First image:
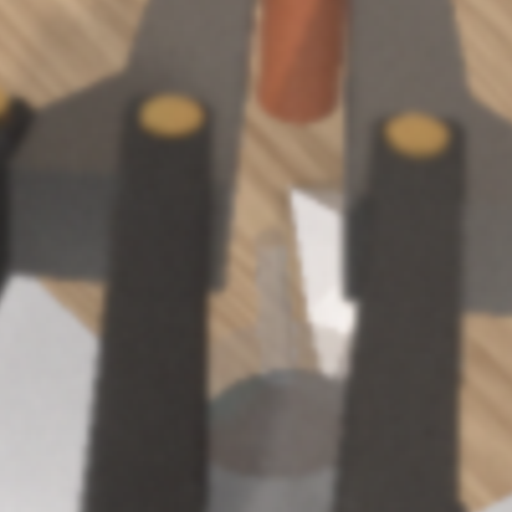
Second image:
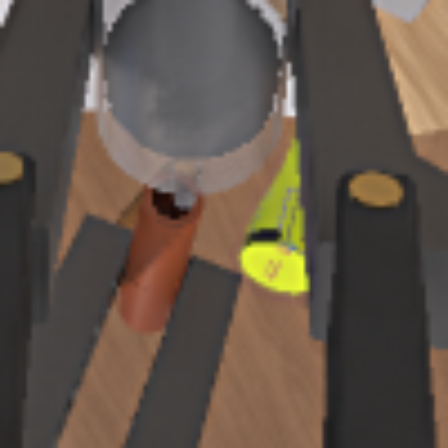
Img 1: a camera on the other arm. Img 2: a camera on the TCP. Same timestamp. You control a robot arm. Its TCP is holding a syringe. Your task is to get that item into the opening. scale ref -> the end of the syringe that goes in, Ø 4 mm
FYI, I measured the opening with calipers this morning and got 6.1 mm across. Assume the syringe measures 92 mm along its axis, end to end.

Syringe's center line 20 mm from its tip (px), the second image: (189, 112)

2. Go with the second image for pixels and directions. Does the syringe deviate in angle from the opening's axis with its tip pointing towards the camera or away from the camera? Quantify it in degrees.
2.1° away

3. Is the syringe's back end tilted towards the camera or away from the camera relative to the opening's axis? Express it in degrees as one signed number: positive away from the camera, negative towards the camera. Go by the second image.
-2.1
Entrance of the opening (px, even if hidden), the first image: (298, 97)
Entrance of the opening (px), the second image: (173, 198)
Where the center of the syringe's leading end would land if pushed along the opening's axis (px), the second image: (172, 247)
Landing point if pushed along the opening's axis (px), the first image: (274, 138)
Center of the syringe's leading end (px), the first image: (269, 238)

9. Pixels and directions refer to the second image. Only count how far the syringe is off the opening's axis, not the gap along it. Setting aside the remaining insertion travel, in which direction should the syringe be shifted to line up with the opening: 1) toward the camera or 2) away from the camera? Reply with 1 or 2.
2

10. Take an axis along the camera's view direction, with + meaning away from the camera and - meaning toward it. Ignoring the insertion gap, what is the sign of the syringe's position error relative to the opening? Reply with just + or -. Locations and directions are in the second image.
-
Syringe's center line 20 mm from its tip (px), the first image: (281, 391)
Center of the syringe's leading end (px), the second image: (185, 197)

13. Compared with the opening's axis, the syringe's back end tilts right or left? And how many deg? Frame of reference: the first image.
5.9° right

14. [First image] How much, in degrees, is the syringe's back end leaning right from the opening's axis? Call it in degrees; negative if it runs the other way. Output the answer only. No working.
5.9

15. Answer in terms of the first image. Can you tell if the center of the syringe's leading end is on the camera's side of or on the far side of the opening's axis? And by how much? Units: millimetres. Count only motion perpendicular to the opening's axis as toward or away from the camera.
7 mm to the camera's side
